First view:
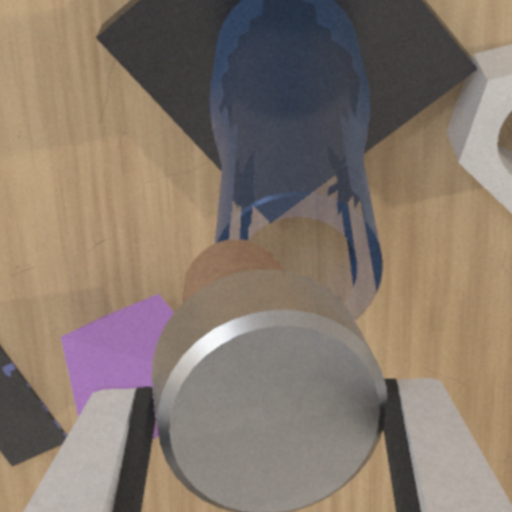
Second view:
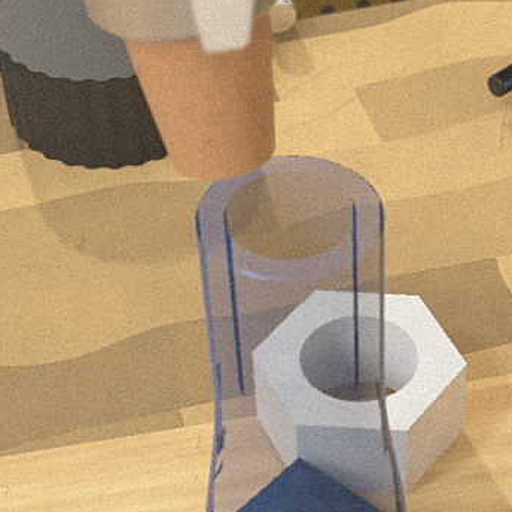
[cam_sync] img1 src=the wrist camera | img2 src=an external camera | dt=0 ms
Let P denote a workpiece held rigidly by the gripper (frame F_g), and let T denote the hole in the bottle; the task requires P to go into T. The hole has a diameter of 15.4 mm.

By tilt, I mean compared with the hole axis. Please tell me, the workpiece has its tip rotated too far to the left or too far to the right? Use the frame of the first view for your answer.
Too far to the left.

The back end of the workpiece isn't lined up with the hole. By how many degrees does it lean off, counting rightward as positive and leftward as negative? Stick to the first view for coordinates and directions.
+9°

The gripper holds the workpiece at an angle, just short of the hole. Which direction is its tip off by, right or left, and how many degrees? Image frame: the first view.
Left, 9 degrees

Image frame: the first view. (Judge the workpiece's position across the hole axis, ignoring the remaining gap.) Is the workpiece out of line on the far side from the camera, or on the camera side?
On the camera side, 7.4 mm.

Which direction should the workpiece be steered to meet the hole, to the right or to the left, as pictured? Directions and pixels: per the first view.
It should be steered to the right.

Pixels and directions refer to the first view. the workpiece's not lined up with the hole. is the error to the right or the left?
to the left

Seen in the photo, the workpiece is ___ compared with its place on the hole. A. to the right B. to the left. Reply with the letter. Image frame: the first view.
B

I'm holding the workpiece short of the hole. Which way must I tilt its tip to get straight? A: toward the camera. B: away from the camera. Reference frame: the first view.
A

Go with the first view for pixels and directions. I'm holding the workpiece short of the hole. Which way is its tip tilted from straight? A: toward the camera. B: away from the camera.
B

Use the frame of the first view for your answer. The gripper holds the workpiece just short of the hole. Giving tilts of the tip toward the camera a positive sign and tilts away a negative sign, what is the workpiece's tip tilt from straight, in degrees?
-6°
